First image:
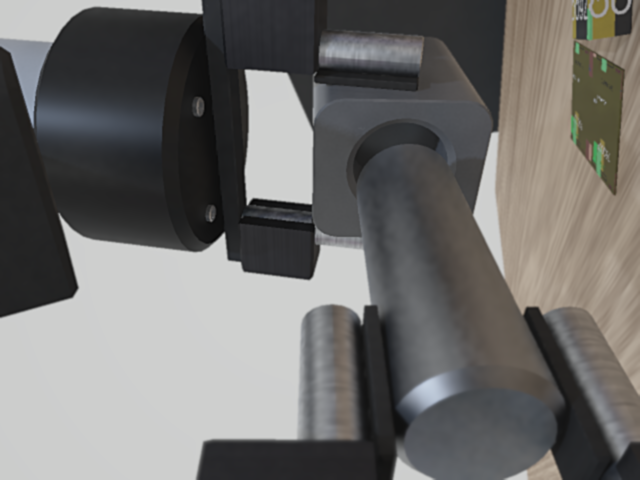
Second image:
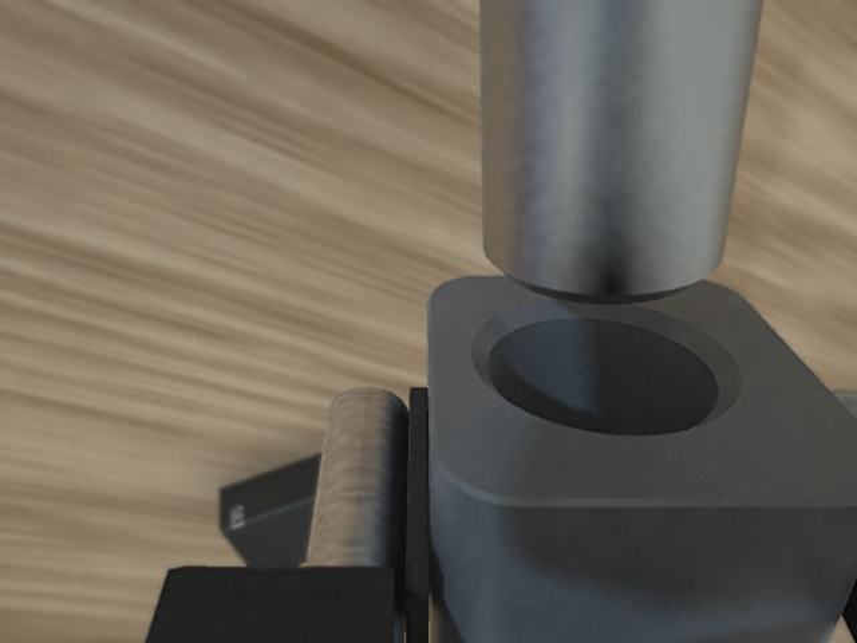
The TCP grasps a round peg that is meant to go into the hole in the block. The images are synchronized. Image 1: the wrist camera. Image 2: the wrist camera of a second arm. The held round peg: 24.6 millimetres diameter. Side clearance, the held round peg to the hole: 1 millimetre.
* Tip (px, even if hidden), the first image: x=403, y=185
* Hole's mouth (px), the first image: x=401, y=170
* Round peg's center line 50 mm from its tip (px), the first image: x=441, y=313
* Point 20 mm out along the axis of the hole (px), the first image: x=411, y=209
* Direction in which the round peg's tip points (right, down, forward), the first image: [0.00, -0.54, 0.84]
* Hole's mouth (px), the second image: x=601, y=355
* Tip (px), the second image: x=598, y=261
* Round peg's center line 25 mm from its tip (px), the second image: x=615, y=6
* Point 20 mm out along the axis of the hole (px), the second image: x=625, y=189
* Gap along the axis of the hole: 12.5 mm
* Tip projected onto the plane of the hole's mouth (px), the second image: x=584, y=361
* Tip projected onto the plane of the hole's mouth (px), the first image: x=397, y=162
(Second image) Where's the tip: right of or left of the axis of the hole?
Left
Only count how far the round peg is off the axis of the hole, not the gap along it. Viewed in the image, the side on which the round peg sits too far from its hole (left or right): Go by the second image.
Left
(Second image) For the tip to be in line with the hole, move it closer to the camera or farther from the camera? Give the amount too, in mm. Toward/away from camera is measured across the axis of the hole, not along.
Farther, 1.7 mm
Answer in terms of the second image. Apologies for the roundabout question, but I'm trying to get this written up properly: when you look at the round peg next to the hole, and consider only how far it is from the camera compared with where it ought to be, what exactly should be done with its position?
Move it farther from the camera
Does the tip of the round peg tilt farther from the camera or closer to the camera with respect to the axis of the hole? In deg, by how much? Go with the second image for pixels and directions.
Farther, 1°
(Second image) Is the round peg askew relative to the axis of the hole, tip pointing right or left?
Right
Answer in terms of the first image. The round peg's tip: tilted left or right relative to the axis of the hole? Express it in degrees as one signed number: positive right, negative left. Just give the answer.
-1
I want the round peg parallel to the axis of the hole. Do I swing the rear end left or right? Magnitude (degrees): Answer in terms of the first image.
Left, 1°
